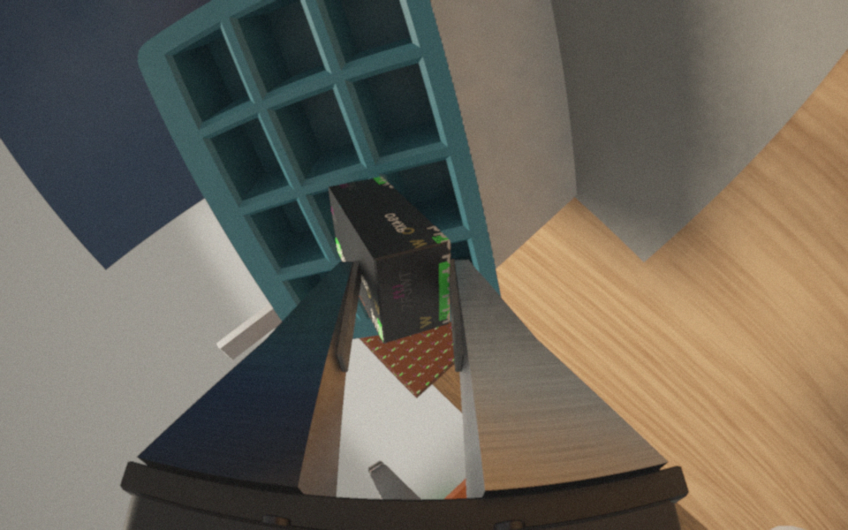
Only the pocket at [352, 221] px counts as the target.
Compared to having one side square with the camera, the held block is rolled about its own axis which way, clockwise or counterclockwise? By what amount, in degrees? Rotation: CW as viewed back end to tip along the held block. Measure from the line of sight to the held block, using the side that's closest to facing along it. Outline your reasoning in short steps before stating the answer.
Across its tip, its midline runs from x=334, y=220 to x=382, y=209
Square to the camera, that would run from x=338, y=229 to x=379, y=200
So it's rolled about 26° clockwise
Answer: 26 degrees clockwise
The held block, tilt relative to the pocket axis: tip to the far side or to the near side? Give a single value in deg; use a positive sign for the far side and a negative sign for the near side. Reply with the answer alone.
14
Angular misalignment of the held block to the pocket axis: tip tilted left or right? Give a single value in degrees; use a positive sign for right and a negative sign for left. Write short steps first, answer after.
Tip at x=358, y=214
50 mm back along its center line: x=409, y=286
If it were straight, that would be at x=333, y=312
The difference has a component of 65.8 px right
At about 3.84 px/mm, that's 65.8 / 3.84 = 17.1 mm
Its back end leans asin(17.1 / 50) = 20° that way, so its tip points left
Answer: -20
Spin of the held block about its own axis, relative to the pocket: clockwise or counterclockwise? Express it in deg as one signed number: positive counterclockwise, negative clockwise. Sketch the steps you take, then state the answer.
Across its tip, its midline runs from x=334, y=220 to x=382, y=209
Matched to the pocket, that would run from x=335, y=225 to x=381, y=204
So it's rolled about 15° clockwise
Answer: -15
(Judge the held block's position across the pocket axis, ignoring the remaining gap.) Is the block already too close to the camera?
Yes
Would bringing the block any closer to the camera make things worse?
Yes
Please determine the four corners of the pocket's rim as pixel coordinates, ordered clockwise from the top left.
x=311, y=197, x=366, y=181, x=391, y=244, x=339, y=256
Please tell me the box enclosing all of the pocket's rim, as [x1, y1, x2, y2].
[311, 181, 391, 256]
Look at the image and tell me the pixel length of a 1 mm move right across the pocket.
2.4
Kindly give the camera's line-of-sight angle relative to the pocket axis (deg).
33
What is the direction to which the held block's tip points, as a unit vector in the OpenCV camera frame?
[-0.40, -0.47, 0.79]
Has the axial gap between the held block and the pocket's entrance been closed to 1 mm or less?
no
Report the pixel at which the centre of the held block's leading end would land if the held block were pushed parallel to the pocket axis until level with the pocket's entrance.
x=364, y=193
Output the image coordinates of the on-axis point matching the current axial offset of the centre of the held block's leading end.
x=345, y=244
